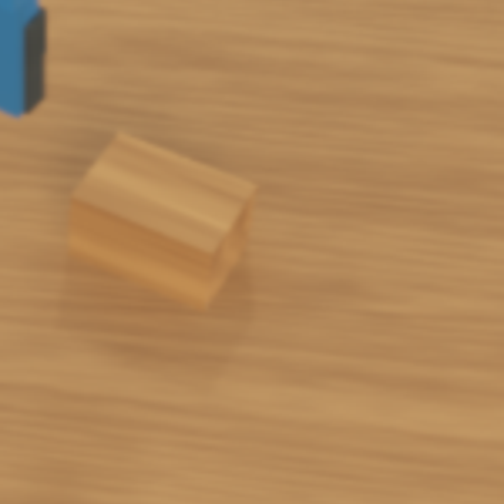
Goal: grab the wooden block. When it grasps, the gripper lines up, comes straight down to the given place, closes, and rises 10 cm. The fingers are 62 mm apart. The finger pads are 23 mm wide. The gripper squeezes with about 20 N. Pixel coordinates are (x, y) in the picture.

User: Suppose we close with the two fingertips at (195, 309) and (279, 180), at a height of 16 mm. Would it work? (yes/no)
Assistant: yes
